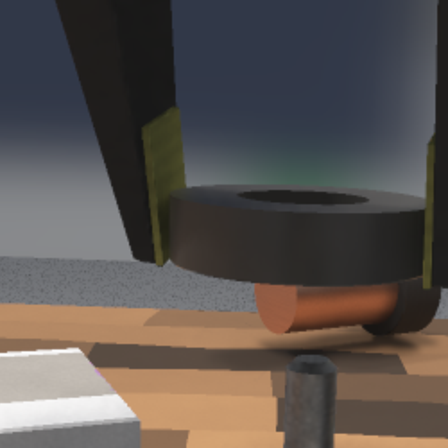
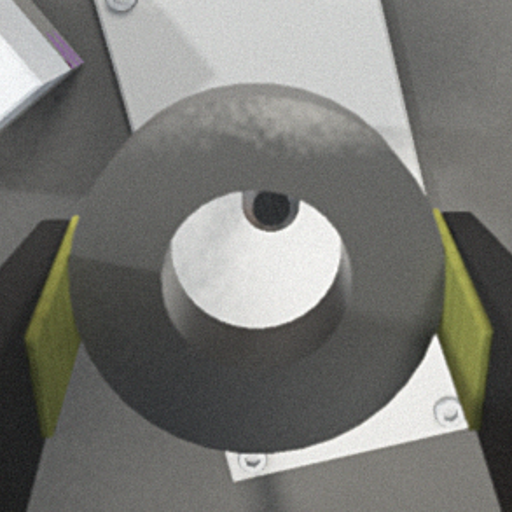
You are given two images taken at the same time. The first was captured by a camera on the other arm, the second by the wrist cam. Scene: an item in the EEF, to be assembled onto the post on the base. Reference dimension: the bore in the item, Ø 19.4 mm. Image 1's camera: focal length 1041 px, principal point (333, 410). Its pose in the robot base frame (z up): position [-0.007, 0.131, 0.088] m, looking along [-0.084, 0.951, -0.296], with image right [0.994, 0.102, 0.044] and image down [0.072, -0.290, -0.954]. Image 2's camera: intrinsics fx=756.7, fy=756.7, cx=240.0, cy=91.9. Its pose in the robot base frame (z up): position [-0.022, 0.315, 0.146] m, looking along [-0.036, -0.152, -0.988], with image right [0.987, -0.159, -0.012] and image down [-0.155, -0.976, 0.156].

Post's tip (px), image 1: (312, 358)
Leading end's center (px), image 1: (301, 262)
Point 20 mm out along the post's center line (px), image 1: (317, 226)
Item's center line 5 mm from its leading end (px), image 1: (302, 228)
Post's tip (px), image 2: (271, 207)
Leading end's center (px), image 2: (255, 248)
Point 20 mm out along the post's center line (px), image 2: (276, 264)
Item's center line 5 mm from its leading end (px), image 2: (256, 265)
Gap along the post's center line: 14.5 mm
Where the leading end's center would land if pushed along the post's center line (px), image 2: (254, 209)
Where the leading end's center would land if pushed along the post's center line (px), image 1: (297, 357)

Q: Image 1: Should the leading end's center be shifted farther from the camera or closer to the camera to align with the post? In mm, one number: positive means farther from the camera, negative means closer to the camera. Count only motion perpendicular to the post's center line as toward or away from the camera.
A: -0.4

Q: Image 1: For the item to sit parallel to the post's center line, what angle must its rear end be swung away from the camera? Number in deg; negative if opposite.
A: 0
